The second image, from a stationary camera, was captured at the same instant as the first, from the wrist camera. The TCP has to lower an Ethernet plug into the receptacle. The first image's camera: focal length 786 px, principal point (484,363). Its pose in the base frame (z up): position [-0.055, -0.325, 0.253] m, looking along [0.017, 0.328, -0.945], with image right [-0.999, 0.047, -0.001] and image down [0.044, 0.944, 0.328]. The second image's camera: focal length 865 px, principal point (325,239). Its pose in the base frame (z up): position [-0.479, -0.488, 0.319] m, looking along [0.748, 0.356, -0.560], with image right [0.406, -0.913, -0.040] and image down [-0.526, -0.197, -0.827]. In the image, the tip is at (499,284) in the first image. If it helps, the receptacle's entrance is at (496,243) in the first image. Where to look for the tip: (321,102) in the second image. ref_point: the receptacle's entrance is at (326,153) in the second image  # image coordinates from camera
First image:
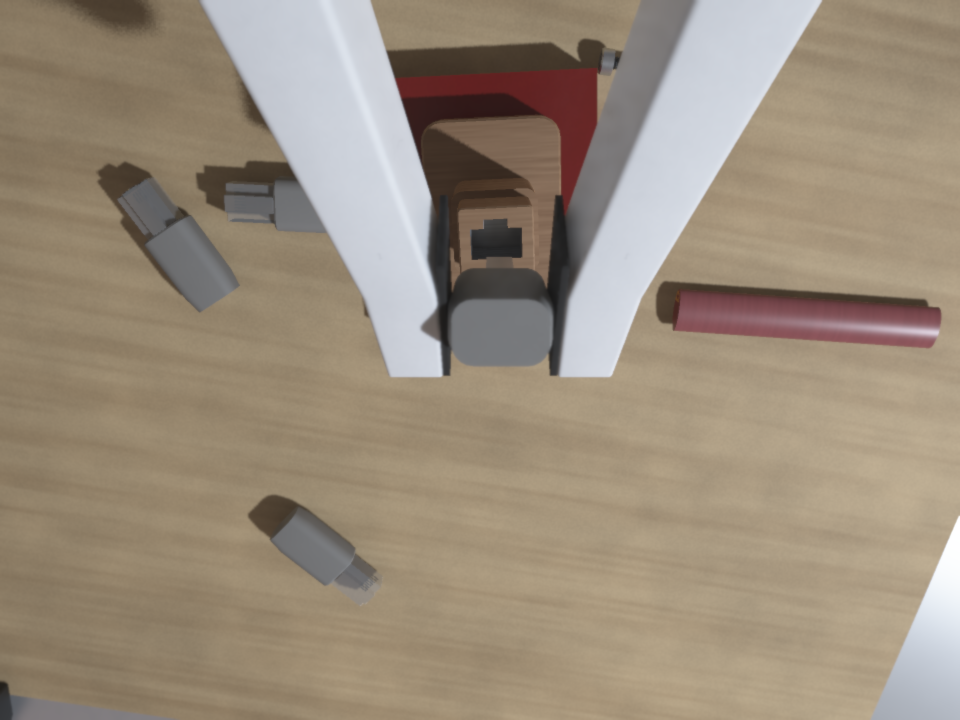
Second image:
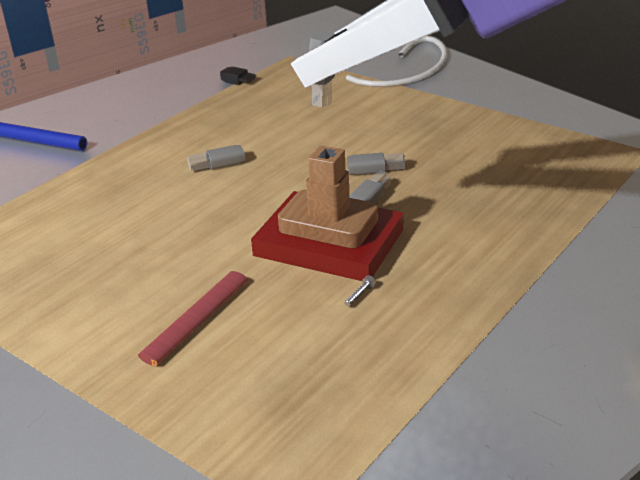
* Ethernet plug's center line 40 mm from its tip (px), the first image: (500,330)
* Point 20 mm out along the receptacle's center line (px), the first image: (497,260)
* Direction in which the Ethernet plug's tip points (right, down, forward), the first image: [0.01, -0.27, 0.96]
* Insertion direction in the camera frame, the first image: [0.00, -0.33, 0.94]
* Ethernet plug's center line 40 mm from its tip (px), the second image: (322,38)
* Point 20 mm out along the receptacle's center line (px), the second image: (325,124)
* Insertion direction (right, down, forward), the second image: [0.04, 0.83, 0.56]
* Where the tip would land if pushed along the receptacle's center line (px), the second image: (323,153)
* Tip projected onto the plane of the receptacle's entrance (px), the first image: (496,251)
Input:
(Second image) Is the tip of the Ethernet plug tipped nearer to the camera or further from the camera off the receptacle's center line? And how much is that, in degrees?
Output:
Further, 1°
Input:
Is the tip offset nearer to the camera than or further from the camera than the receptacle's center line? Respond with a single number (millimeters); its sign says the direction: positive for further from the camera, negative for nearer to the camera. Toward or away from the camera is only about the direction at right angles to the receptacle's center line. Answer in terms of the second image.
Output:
0.8
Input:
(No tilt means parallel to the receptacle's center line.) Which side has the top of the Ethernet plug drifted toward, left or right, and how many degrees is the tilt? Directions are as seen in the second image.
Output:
Right, 3°
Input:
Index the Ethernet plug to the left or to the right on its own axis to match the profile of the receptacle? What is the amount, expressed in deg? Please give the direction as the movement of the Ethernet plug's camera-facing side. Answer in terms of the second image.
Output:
Right, 3°
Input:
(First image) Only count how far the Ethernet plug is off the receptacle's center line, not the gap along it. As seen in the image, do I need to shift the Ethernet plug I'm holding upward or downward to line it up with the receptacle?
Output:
upward
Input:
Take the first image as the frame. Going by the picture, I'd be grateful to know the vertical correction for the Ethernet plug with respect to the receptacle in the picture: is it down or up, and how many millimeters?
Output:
Up, 1.9 mm
